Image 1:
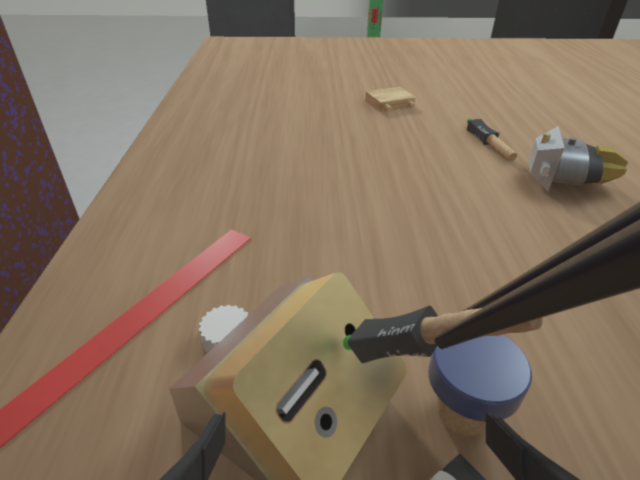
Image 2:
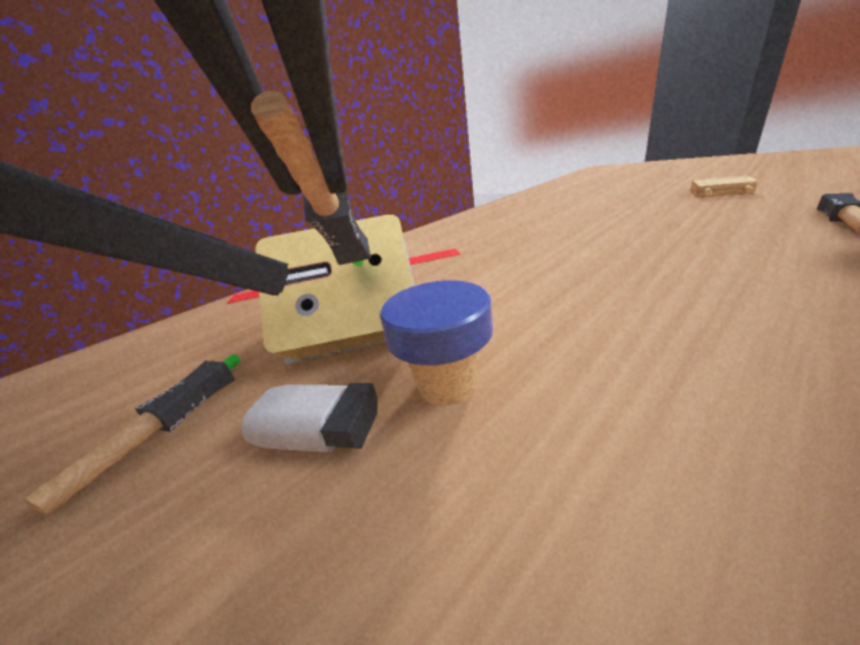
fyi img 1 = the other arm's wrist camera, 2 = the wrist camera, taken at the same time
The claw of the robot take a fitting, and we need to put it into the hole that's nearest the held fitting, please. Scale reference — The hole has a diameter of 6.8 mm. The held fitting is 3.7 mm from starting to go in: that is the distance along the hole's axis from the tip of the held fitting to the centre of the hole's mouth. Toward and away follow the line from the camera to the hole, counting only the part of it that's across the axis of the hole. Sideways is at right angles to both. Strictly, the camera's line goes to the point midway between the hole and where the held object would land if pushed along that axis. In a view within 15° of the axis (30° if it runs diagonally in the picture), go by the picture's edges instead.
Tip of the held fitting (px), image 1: (348, 343)
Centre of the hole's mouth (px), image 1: (350, 331)
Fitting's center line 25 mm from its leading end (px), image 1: (390, 336)
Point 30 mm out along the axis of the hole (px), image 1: (402, 320)
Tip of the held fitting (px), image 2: (358, 261)
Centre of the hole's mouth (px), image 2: (375, 259)
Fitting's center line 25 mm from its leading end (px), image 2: (342, 233)
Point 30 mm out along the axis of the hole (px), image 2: (362, 226)
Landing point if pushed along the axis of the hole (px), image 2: (360, 264)
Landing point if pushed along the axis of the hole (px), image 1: (342, 344)

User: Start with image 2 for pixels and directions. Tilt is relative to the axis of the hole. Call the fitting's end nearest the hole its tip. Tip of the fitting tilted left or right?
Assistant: Right

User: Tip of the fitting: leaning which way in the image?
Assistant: Right

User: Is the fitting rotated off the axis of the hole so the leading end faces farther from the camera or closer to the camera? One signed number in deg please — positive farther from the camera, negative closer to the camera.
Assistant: -1
